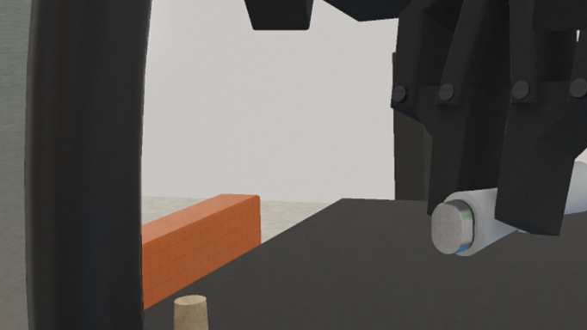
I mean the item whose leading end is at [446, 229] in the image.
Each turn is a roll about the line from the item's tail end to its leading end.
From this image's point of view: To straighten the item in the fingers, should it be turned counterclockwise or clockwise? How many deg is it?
counterclockwise, 4 degrees
